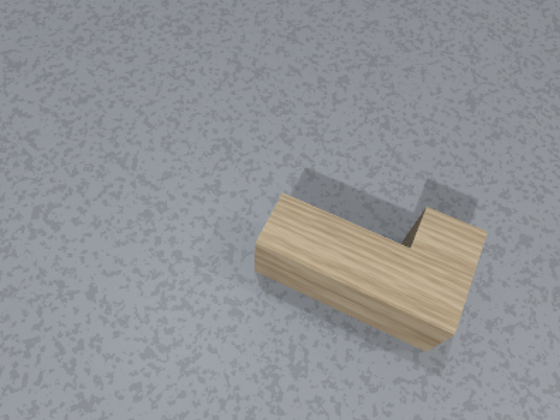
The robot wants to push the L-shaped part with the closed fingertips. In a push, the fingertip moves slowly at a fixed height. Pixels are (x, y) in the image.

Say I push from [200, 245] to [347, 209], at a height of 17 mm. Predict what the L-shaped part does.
It slides, and turns clockwise by about 40° (seen from above).
